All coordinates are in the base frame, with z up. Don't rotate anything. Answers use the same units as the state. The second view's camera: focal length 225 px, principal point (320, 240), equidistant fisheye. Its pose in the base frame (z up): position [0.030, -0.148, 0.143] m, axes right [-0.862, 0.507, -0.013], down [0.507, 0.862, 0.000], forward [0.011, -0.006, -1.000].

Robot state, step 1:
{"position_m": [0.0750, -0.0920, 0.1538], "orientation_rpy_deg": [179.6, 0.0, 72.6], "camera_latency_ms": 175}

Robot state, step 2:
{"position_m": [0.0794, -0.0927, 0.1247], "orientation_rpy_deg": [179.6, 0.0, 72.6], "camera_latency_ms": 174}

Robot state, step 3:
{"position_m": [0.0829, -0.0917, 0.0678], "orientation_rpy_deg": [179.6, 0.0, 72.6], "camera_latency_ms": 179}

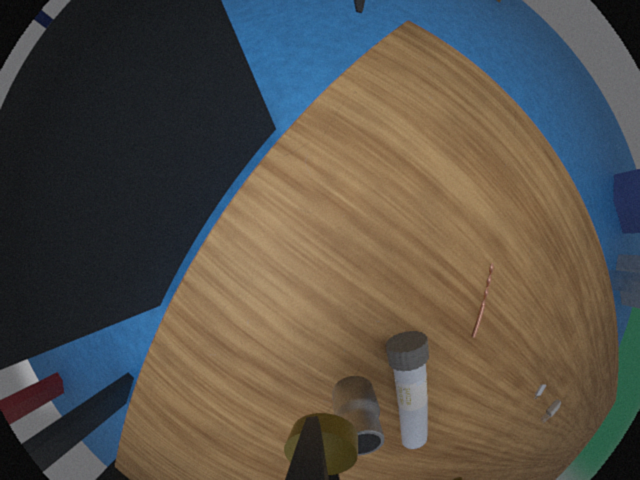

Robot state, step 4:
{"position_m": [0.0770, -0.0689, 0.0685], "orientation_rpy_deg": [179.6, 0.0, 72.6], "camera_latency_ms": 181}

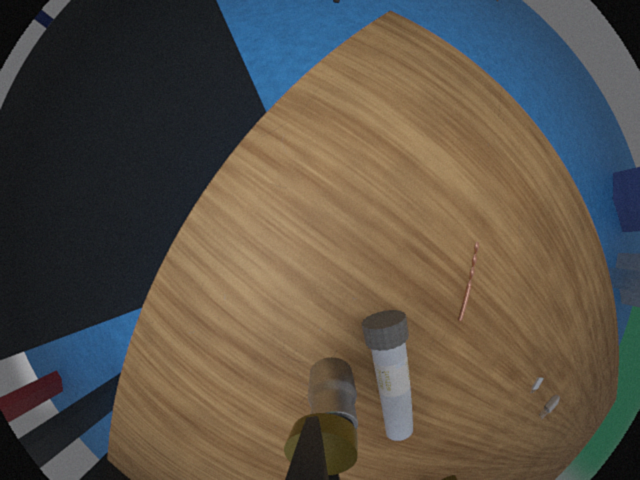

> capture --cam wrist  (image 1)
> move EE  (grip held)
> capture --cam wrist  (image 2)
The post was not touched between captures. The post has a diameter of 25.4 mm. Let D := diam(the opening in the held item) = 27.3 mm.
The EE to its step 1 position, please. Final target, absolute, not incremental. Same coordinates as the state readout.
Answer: [0.0750, -0.0920, 0.1538]

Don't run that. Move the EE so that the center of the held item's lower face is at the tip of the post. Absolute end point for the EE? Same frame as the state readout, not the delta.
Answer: [0.0747, -0.0628, 0.0586]

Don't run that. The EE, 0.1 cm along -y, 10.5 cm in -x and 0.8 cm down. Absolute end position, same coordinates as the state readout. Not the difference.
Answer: [-0.0280, -0.0699, 0.0605]
